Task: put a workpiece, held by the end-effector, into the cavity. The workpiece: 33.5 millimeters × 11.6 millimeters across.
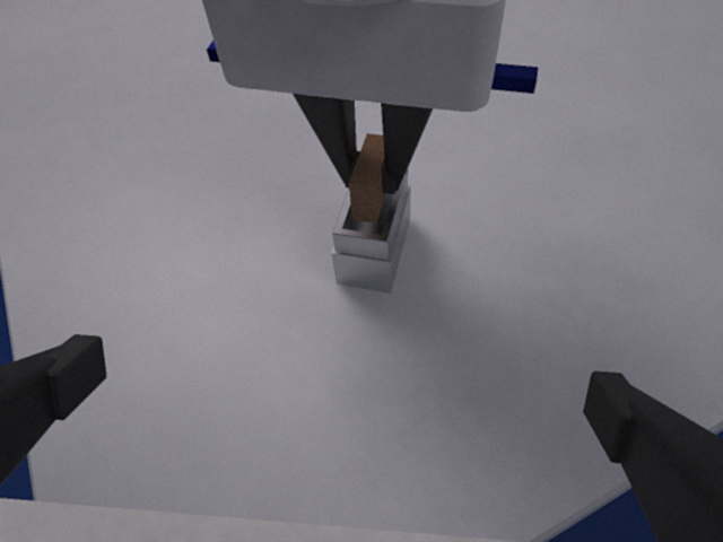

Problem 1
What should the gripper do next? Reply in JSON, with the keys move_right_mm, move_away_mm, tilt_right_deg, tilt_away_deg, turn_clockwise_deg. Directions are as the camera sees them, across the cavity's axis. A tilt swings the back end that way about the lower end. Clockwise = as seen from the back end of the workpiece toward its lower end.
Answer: {"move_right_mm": -0.6, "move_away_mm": -2.4, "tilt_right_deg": 0, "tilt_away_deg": 0, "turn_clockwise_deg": 0}

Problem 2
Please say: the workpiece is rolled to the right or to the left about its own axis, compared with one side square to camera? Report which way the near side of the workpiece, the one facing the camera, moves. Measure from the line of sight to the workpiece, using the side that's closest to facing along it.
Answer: Left

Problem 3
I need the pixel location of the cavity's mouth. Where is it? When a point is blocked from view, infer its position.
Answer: x=371, y=199

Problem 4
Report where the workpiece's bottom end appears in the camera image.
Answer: x=372, y=195

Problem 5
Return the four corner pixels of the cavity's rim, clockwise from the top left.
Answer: x=362, y=168, x=399, y=172, x=381, y=234, x=341, y=228

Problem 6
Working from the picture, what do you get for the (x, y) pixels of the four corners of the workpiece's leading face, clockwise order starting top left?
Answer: x=369, y=170, x=391, y=173, x=376, y=223, x=352, y=219

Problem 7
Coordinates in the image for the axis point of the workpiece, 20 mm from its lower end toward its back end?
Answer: x=370, y=164

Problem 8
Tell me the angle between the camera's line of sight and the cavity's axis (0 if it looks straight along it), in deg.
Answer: 44°

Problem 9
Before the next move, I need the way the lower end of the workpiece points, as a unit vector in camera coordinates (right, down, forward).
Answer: [0.05, 0.58, 0.81]

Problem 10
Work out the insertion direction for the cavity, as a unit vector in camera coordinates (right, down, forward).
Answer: [0.05, 0.58, 0.81]

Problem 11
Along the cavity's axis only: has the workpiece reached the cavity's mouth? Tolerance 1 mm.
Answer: Yes

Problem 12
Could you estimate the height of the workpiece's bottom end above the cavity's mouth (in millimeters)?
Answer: 0.2 mm

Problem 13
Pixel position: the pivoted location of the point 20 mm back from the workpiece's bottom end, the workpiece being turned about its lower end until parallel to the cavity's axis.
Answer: x=370, y=164

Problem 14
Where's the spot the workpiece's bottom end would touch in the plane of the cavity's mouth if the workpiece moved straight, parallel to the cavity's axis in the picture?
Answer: x=372, y=196
